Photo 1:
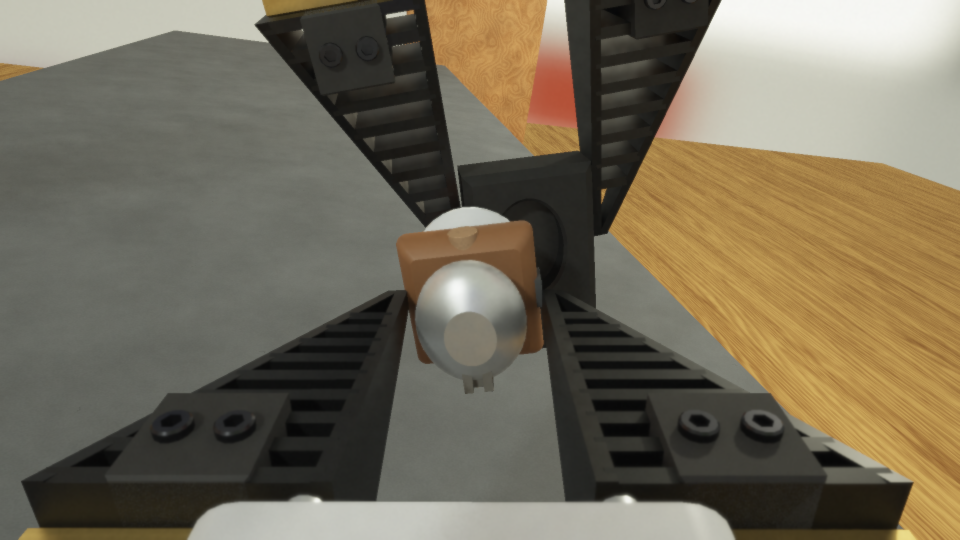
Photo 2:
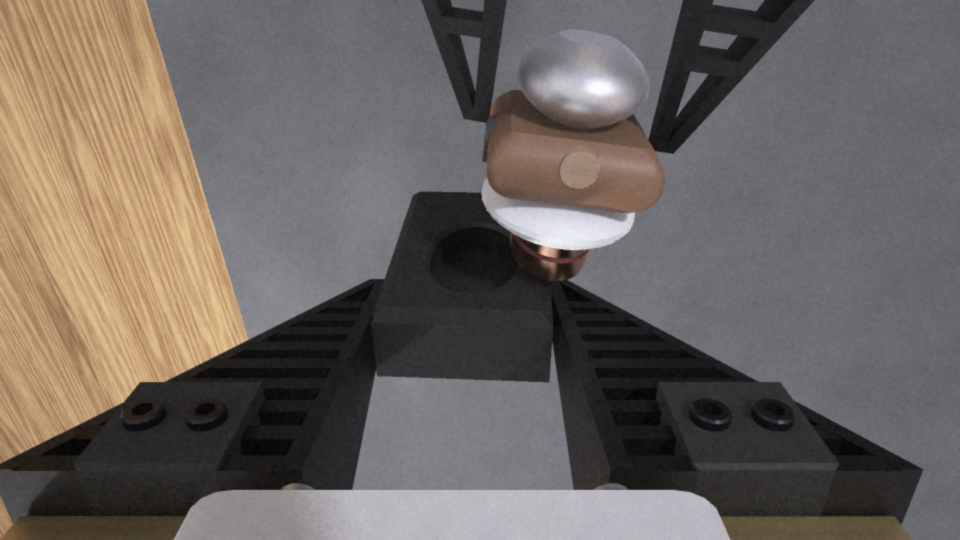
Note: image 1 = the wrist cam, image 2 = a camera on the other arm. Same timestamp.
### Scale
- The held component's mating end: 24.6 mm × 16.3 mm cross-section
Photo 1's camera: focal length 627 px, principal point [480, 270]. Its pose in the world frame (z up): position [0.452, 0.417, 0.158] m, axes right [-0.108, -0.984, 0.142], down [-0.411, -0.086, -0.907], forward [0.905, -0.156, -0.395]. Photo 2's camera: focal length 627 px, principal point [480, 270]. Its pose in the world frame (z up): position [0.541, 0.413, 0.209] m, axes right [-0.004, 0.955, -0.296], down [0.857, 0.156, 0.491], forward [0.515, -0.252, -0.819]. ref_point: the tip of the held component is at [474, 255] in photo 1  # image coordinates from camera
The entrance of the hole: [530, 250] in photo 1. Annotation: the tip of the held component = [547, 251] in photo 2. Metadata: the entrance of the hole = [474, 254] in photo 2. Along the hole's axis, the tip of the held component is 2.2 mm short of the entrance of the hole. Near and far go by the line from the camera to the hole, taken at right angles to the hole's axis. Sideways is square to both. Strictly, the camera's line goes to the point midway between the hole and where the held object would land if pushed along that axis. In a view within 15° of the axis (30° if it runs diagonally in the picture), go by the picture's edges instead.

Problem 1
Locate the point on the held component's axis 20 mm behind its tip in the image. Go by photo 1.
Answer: [472, 288]
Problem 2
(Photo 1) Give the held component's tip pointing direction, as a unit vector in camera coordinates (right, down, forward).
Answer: [0.01, -0.42, 0.91]
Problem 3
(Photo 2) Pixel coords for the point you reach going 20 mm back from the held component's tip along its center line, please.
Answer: [565, 162]
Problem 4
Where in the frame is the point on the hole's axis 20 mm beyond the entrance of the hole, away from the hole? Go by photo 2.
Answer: [473, 168]
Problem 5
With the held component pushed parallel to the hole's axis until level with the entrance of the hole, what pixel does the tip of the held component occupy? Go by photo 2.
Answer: [546, 260]
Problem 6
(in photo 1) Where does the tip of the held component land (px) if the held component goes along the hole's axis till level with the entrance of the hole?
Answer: [473, 252]
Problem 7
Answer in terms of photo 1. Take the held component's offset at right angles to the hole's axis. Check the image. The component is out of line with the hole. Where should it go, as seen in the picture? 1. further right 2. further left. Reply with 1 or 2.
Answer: 1
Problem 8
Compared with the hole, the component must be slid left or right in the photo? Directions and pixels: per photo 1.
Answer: Right
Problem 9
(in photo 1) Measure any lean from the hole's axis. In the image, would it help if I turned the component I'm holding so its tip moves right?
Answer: No
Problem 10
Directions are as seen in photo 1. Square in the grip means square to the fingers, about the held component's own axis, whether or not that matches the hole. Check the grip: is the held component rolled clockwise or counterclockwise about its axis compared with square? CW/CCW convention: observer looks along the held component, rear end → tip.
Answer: Counterclockwise
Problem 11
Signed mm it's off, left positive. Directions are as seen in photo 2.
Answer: -15.5 mm
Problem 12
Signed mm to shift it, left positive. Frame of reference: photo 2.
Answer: 15.5 mm
